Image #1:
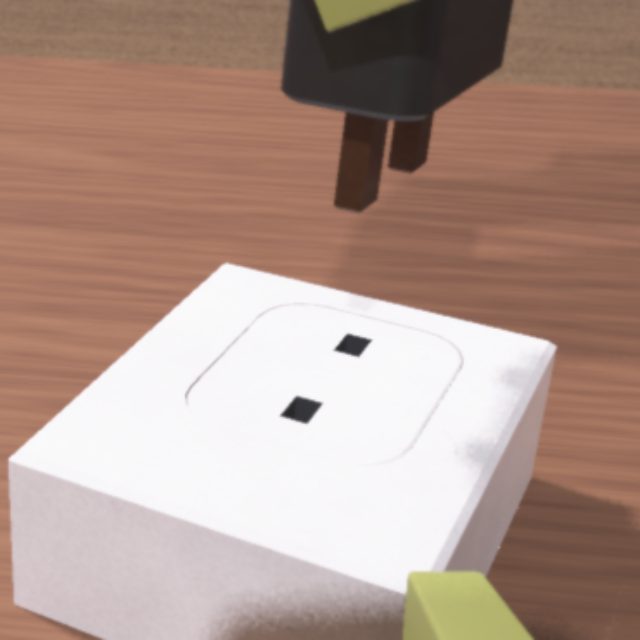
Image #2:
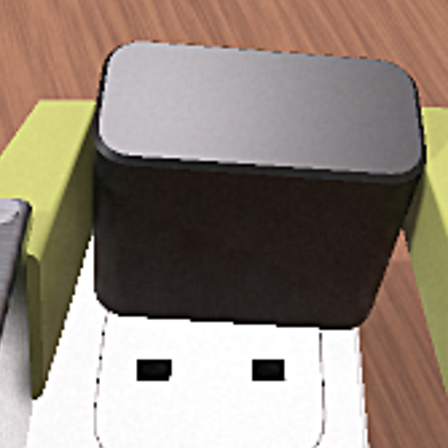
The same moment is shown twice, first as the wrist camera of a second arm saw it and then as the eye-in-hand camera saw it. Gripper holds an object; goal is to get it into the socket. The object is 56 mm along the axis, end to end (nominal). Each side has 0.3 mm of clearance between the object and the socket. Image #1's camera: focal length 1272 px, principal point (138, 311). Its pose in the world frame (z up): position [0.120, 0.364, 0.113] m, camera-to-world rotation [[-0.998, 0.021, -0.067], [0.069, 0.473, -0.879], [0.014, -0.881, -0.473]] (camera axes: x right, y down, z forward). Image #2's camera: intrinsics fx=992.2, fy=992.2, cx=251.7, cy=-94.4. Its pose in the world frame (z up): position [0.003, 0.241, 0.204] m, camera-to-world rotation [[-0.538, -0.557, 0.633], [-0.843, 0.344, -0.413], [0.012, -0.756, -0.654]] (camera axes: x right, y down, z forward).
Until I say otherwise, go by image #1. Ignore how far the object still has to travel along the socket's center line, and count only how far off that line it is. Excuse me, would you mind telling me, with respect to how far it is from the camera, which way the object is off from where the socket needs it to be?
Too far from the camera
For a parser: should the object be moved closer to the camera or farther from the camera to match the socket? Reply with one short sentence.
It should be moved closer to the camera.
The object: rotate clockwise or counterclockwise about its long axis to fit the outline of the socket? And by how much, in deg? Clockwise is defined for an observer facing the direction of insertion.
1 degree counterclockwise
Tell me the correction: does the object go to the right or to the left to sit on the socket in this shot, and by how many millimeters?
To the left, 4.9 millimeters
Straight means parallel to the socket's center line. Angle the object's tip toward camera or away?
away
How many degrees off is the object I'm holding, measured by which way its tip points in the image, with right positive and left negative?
-2°
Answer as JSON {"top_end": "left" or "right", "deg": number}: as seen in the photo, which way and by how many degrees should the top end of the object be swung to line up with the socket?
{"top_end": "left", "deg": 2}
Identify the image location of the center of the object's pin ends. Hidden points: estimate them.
(382, 186)
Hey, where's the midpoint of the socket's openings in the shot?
(328, 375)
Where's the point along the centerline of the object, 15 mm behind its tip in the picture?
(396, 82)
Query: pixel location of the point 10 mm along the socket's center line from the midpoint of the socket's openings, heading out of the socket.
(334, 318)
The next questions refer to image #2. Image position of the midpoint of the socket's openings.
(210, 369)
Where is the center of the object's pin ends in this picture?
(226, 310)
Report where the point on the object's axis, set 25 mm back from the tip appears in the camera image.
(240, 230)
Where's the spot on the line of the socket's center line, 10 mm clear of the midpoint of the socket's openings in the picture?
(210, 345)
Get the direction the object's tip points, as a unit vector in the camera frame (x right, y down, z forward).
[-0.10, 0.75, 0.65]
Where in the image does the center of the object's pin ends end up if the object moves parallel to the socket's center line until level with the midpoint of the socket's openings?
(227, 391)
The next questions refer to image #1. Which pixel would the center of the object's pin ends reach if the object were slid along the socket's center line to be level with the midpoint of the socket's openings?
(361, 373)
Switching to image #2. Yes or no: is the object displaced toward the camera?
Yes
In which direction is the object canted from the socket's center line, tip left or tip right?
Left
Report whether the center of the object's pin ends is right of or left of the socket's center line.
Right
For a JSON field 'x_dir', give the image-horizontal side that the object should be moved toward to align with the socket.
left
